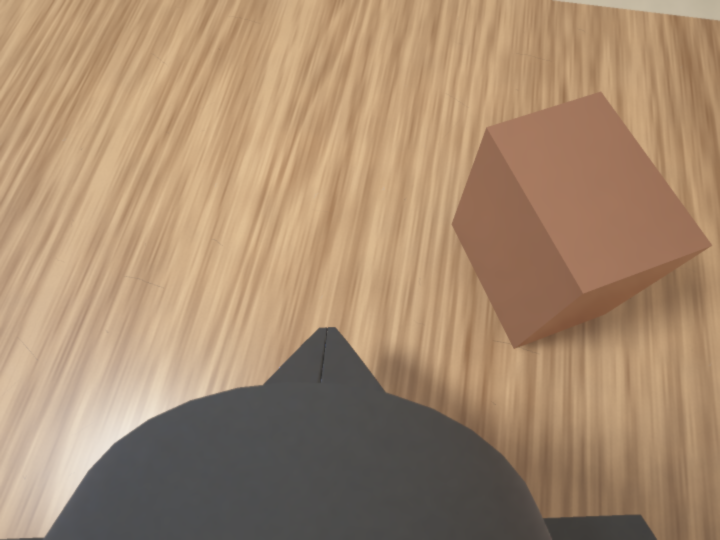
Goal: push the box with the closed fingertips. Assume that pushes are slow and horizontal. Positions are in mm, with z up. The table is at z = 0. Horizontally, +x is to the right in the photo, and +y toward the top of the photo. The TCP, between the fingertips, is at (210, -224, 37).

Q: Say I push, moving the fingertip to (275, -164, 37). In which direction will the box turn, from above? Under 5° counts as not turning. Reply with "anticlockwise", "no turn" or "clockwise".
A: clockwise
